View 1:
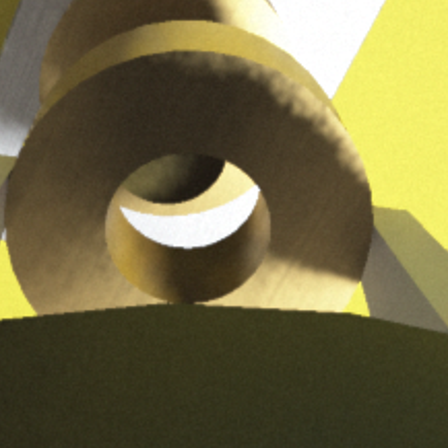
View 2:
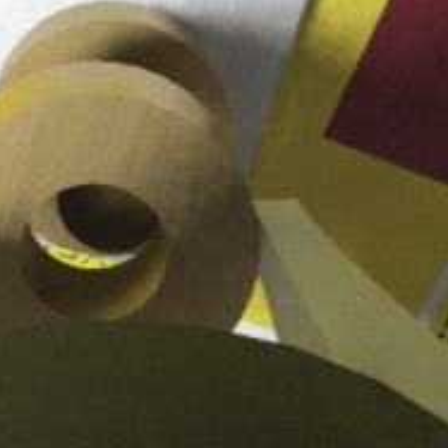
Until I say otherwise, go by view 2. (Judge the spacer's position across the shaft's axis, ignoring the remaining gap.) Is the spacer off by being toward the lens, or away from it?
Toward the lens, 2 mm.
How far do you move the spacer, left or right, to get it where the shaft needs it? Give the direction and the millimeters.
3 mm right
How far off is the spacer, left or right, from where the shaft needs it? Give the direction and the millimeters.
3 mm left
